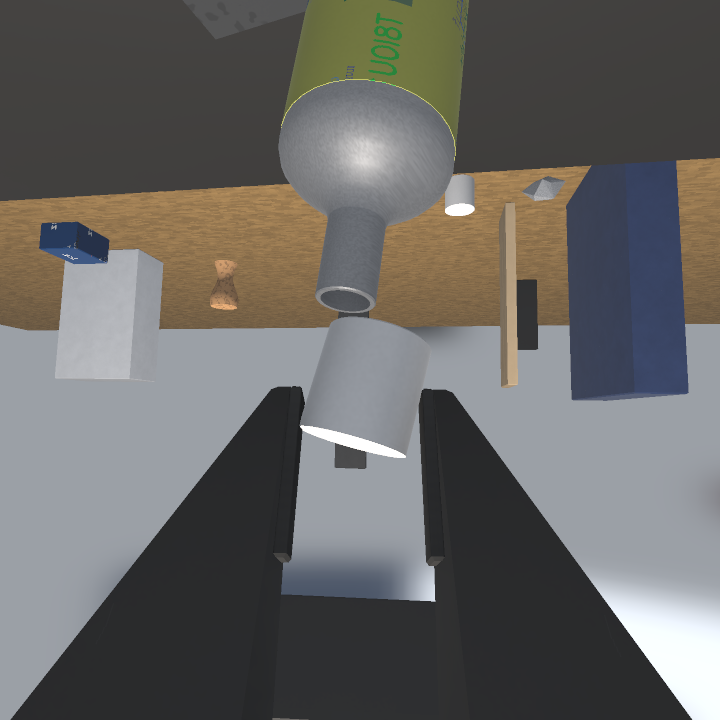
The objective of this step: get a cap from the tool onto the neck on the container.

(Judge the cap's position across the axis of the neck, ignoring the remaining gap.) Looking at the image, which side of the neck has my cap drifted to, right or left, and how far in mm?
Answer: Right, 7 mm

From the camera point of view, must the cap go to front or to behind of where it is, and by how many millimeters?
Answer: To behind, 10 mm

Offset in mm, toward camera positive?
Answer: 10 mm

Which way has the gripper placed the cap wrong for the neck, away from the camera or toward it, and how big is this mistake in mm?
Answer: Toward the camera, 10 mm.

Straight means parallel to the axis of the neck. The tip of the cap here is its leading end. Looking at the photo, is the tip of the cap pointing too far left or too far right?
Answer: It's pointing too far right.
